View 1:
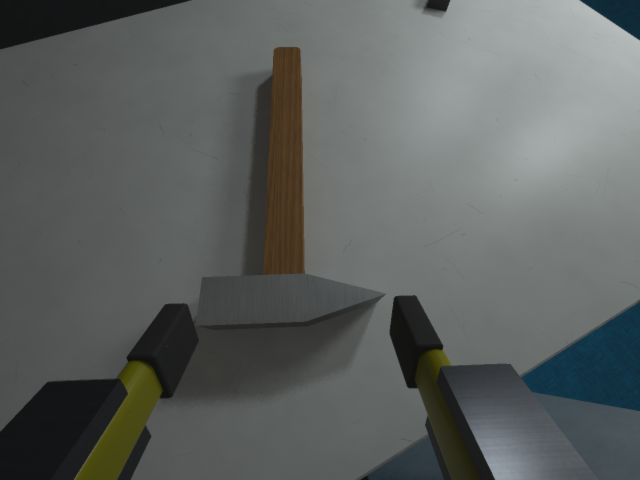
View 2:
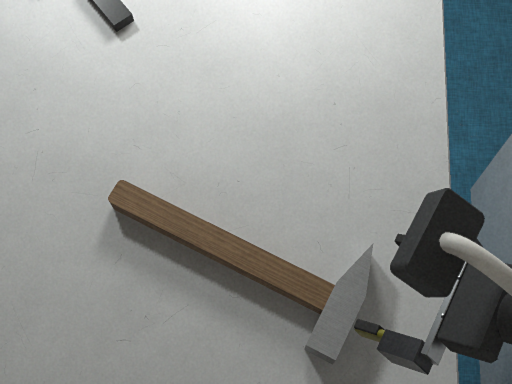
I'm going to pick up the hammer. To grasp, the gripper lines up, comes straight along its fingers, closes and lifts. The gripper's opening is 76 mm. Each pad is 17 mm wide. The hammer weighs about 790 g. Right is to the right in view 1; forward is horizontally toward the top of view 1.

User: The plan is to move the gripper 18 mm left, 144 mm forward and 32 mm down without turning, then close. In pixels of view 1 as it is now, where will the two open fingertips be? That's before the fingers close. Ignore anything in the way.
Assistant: (225, 114) and (333, 111)

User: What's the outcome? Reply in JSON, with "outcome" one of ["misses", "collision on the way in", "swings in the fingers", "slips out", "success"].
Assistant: {"outcome": "misses"}

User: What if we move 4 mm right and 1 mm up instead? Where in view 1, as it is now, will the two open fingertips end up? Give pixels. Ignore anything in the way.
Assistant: (204, 322) and (402, 315)

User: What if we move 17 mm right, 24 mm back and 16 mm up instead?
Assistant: (212, 403) and (469, 393)

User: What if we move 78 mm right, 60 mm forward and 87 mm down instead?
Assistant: (358, 253) and (456, 250)

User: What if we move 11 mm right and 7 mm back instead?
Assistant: (219, 342) and (421, 335)

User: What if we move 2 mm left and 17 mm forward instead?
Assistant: (197, 279) and (382, 273)

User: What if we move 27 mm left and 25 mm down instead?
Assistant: (159, 328) and (320, 322)

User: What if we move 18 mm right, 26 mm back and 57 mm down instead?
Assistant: (264, 384) and (404, 379)

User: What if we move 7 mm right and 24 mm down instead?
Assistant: (230, 328) and (392, 322)
